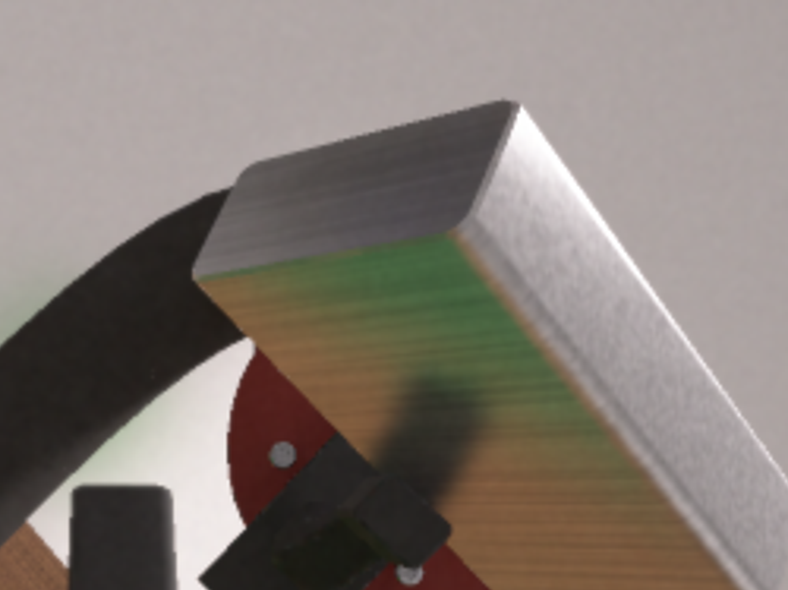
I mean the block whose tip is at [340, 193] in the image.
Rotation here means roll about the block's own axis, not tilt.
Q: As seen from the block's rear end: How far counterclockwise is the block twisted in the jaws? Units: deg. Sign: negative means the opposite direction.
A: -30
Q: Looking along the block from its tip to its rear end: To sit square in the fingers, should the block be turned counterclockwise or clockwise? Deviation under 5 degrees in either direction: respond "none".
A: Clockwise
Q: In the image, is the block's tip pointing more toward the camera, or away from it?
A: Toward
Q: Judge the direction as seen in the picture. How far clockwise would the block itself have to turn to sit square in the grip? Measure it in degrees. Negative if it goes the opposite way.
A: 30
